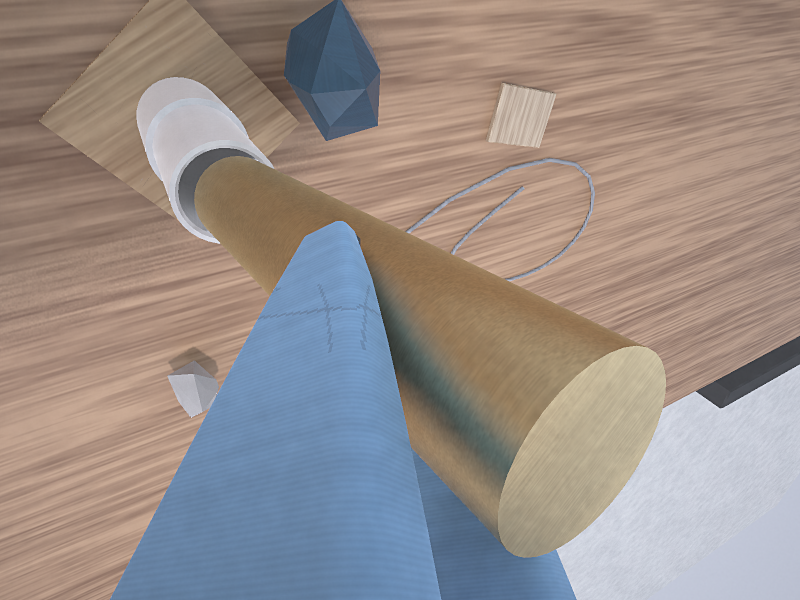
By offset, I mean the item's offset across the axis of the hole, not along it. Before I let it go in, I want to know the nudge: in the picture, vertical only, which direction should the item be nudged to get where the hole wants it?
Down
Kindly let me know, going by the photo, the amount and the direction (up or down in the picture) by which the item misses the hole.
Up, 1.0 mm
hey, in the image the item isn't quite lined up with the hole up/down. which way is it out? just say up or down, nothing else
up
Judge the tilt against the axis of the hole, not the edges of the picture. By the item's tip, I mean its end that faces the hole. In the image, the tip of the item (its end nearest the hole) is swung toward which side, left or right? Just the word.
left
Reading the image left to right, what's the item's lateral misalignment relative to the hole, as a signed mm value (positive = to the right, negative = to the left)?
+1.5 mm
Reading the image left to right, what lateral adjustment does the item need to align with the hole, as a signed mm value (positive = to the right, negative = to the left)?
-1.5 mm
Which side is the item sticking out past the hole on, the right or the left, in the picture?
right
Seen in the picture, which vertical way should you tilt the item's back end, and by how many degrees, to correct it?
Down, 7.1°
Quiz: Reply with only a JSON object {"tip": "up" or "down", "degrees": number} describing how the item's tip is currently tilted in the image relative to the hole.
{"tip": "down", "degrees": 7.1}
